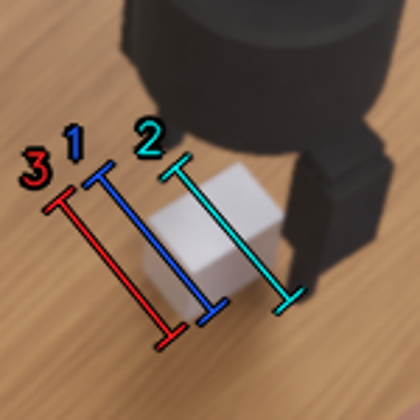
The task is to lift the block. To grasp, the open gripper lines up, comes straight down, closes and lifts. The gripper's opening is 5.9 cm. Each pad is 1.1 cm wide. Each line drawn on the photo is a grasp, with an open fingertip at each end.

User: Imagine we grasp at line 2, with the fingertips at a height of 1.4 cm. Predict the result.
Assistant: It's held firmly, and lifts cleanly.
